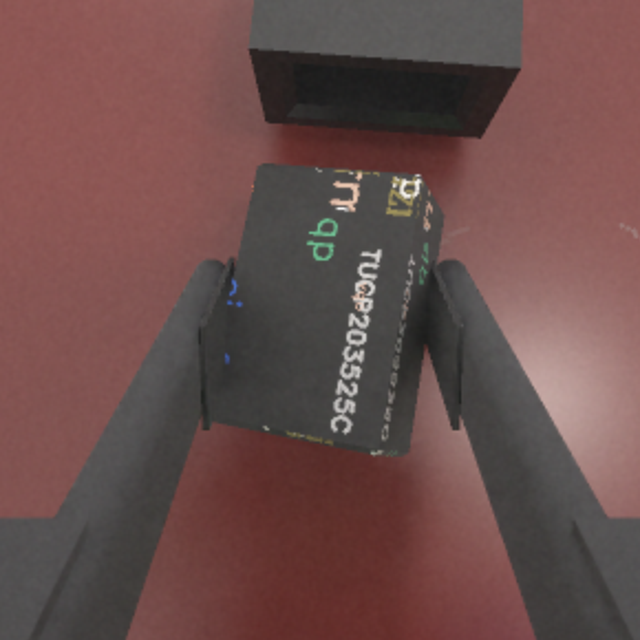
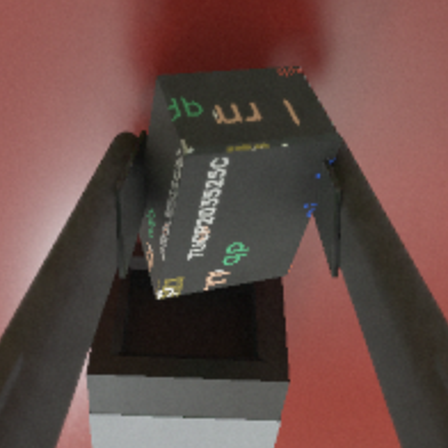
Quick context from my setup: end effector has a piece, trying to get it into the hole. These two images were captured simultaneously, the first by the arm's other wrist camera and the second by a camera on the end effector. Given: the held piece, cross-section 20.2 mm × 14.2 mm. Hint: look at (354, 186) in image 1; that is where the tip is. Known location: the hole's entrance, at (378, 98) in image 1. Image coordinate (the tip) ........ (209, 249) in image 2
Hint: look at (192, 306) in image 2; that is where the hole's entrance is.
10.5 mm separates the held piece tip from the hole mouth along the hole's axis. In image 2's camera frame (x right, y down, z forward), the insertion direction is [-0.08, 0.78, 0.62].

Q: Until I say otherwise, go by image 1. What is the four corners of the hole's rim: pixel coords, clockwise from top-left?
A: (290, 67), (473, 81), (453, 125), (296, 113)

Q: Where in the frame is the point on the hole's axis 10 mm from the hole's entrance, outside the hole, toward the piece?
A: (373, 176)

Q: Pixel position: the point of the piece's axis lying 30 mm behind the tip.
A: (309, 436)

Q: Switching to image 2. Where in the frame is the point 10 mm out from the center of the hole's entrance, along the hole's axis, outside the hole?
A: (195, 268)

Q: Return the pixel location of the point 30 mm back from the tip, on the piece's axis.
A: (248, 105)

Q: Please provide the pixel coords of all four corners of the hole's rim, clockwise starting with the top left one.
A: (131, 264), (255, 270), (258, 352), (120, 346)

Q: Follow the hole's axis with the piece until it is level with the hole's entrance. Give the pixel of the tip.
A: (205, 289)

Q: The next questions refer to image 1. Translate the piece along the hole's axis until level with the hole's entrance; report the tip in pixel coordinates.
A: (360, 106)

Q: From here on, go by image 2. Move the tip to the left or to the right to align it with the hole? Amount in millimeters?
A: Left, 2 mm

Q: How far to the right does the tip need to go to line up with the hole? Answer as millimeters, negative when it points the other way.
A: -2

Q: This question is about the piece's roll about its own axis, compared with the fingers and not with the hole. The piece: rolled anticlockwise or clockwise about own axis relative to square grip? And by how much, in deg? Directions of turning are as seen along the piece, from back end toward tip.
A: Anticlockwise, 18°

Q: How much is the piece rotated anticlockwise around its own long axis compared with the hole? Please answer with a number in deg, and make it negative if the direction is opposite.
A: 18

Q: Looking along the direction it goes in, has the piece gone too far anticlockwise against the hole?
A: Yes

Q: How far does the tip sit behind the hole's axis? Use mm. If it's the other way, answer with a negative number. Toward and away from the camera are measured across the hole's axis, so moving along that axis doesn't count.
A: 3

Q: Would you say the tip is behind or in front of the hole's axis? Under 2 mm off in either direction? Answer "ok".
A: Behind

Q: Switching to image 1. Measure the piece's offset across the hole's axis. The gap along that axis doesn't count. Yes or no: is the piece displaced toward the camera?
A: No

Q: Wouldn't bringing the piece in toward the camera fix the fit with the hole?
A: Yes
